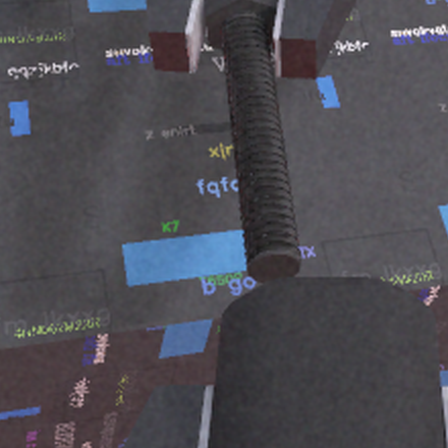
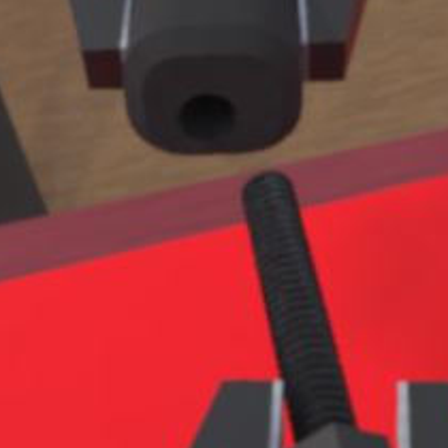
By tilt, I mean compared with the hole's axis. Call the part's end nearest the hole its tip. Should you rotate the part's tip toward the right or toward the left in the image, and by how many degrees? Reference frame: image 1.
Toward the left, 9°
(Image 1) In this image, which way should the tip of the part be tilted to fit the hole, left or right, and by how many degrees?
Left, 9 degrees
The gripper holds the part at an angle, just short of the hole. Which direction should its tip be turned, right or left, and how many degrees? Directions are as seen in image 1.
Left, 9 degrees
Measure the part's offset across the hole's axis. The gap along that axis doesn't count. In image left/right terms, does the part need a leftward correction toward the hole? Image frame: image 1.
No
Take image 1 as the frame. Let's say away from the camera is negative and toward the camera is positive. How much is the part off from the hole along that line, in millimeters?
-3.6 mm
